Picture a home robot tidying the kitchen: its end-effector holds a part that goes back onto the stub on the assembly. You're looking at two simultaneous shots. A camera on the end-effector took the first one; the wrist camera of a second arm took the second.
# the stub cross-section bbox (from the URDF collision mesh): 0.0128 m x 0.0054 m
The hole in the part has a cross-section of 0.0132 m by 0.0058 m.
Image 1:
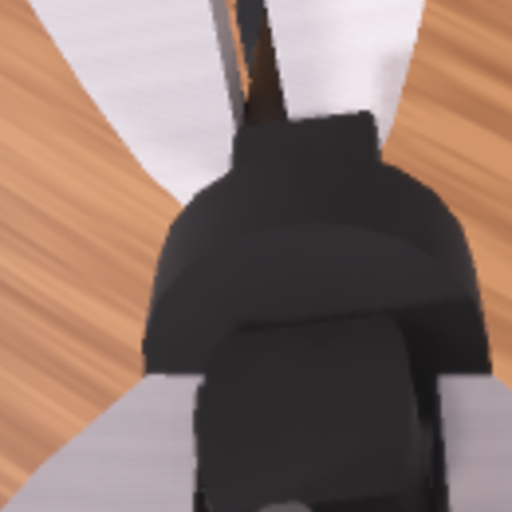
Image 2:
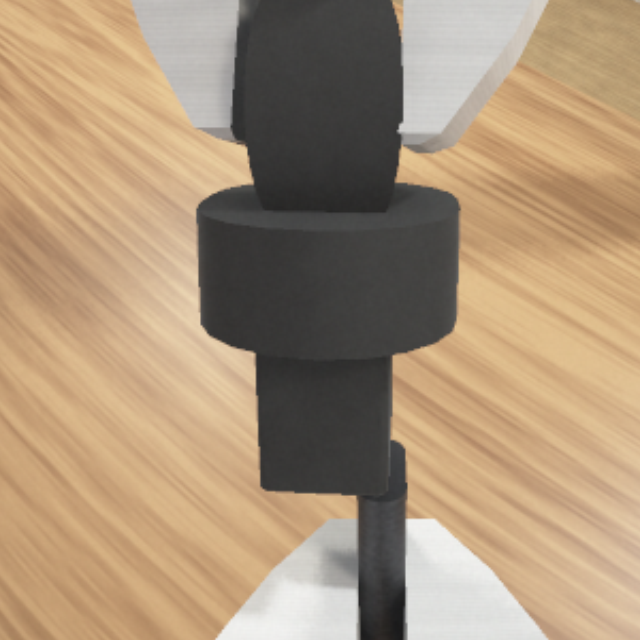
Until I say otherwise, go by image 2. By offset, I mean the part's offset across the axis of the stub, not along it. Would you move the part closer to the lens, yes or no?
No
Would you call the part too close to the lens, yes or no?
Yes
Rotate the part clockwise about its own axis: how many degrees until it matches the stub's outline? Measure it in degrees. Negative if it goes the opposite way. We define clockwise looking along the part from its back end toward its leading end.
-1.9
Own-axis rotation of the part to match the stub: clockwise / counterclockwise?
Counterclockwise
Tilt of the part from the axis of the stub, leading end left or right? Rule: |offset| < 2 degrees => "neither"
neither
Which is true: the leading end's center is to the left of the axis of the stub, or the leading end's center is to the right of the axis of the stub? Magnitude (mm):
5 mm left
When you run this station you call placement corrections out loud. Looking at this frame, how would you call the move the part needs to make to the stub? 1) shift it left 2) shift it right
2
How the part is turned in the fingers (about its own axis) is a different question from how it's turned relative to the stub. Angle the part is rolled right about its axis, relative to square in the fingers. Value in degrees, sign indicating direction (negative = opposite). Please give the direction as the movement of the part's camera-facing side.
9.0
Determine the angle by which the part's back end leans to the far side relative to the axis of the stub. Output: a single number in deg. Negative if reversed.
6.2
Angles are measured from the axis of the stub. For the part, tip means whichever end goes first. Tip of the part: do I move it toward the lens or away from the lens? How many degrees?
Away from the lens, 6.2°
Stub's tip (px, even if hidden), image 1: (267, 227)
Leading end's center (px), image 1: (320, 215)
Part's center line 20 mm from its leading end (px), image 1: (320, 338)
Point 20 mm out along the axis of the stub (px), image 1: (257, 325)
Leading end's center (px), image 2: (332, 450)
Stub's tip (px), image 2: (381, 468)
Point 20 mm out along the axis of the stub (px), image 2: (381, 305)
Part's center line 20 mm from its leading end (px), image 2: (330, 272)
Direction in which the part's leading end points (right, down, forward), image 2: [-0.01, 0.99, 0.13]
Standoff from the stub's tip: 4 mm
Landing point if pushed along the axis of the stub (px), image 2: (332, 477)
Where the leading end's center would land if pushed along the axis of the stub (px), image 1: (321, 200)
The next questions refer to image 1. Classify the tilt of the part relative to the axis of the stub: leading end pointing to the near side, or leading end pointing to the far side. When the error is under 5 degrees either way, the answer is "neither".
Near side
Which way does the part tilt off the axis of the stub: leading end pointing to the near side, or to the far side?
Near side
